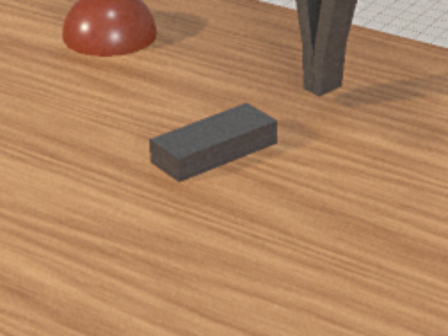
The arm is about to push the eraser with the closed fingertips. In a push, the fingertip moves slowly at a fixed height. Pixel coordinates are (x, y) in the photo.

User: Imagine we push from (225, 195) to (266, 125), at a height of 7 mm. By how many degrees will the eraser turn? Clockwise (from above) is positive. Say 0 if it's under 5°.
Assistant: -19
